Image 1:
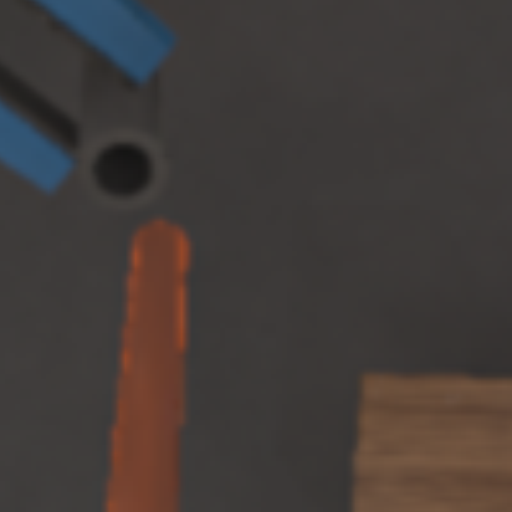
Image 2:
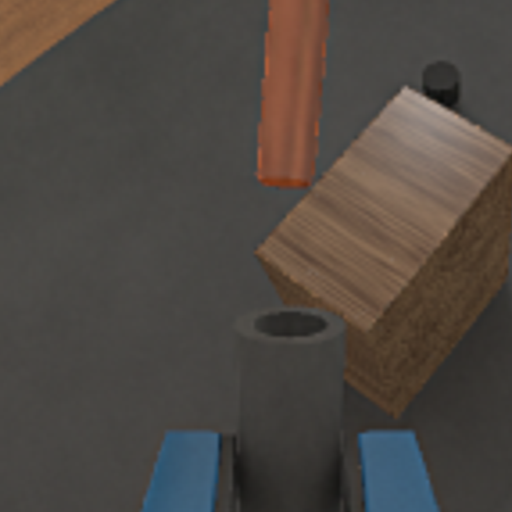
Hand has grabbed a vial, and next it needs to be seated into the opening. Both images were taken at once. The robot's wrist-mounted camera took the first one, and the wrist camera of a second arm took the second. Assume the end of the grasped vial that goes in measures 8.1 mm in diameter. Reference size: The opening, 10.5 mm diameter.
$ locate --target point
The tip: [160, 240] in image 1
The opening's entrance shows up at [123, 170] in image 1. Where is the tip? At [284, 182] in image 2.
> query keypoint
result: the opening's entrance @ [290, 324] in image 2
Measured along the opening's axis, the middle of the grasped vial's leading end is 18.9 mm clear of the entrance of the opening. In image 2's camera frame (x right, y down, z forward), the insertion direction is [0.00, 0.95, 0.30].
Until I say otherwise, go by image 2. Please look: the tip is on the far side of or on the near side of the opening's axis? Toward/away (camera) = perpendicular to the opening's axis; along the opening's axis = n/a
Far side

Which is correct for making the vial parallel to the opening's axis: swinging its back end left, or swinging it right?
Left

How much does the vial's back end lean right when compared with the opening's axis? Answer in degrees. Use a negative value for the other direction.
+5
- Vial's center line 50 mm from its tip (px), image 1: [146, 454]
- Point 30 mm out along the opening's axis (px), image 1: [126, 257]
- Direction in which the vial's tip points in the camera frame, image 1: [0.08, -0.64, 0.76]
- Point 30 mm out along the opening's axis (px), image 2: [290, 108]
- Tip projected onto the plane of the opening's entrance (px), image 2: [285, 309]
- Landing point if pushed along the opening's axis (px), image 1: [156, 187]

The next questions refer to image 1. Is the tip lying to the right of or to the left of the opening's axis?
Right

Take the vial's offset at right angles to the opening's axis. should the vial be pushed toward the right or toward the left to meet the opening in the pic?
toward the left
